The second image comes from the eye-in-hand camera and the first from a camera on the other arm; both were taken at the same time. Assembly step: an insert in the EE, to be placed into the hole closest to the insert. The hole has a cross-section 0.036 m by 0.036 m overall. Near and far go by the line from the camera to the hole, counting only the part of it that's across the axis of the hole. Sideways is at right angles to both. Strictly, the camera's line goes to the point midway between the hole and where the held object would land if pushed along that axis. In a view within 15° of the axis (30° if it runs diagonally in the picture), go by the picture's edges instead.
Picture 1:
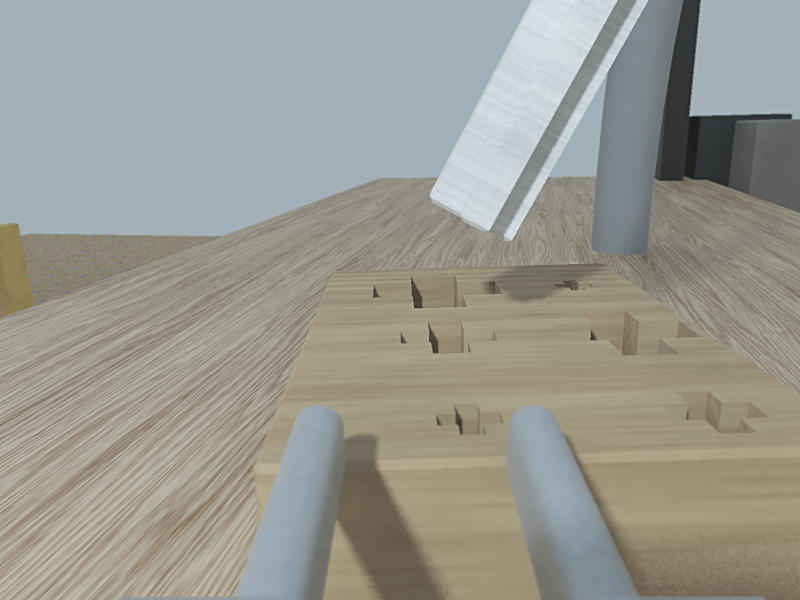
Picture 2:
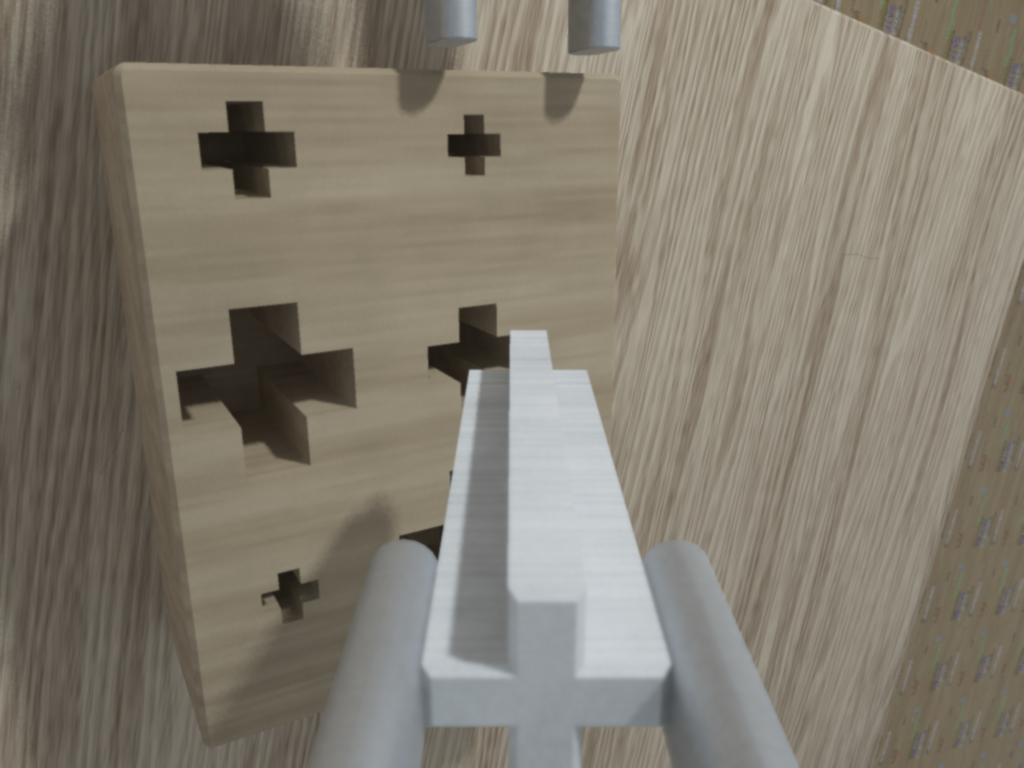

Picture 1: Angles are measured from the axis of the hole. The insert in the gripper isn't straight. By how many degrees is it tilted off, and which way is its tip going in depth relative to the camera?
4.1°, tip toward the camera
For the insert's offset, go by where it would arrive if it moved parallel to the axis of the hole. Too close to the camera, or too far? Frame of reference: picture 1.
Too close.
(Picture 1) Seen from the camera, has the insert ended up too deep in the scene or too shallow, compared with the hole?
Too shallow
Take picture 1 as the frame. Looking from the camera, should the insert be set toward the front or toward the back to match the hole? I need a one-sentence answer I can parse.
It should be set toward the back.
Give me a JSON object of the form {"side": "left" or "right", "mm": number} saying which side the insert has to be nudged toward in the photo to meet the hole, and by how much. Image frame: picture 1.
{"side": "left", "mm": 7.6}
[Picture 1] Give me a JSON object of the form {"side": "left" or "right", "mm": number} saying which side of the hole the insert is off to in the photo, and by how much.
{"side": "right", "mm": 7.6}
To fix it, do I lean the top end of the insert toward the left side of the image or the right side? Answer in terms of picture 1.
Left side
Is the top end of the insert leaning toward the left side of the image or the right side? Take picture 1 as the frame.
Right side
